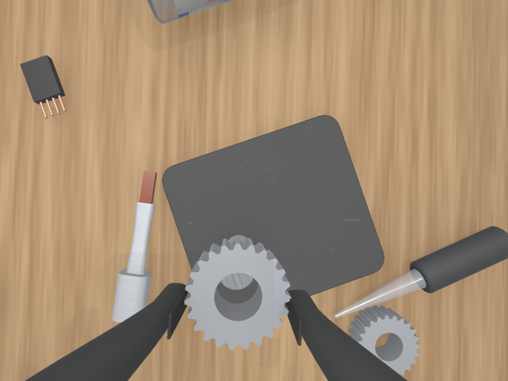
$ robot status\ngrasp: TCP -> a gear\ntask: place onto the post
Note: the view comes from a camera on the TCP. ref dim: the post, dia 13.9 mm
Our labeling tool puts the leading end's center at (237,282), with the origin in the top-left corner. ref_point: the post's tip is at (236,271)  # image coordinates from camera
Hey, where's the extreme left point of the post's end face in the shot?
(217,271)
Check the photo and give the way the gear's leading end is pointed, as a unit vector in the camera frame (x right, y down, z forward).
[-0.07, 0.01, 1.00]
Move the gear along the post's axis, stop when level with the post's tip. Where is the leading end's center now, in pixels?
(237,277)
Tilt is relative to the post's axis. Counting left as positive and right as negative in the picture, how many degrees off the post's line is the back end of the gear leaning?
-2°
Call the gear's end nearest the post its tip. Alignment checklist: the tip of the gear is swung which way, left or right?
left
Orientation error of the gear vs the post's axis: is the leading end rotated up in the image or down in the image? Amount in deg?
0°
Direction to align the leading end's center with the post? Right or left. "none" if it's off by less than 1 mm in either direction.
none
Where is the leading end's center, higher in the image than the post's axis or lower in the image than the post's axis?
Lower
